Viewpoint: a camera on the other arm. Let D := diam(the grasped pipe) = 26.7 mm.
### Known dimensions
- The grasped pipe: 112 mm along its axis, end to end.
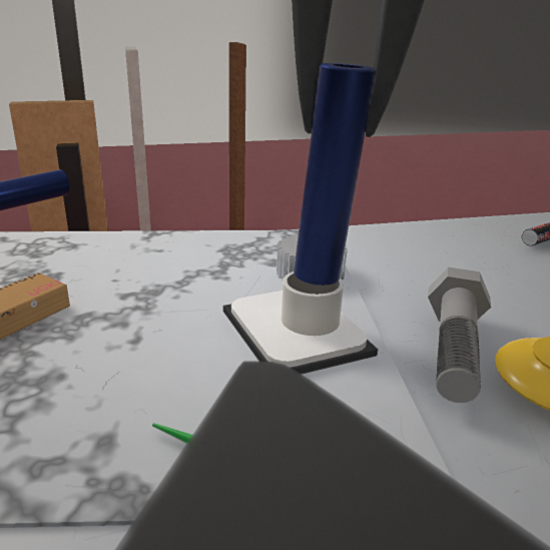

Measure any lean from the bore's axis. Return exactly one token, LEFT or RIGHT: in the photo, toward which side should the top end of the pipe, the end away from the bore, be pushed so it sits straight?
LEFT
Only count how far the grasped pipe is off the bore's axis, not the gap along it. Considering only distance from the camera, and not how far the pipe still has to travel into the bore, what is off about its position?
It is too far from the camera
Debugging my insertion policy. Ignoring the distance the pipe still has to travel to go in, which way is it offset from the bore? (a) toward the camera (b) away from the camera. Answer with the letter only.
b
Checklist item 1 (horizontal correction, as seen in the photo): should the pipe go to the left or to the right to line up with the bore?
Left
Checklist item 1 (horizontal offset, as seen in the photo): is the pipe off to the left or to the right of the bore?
Right
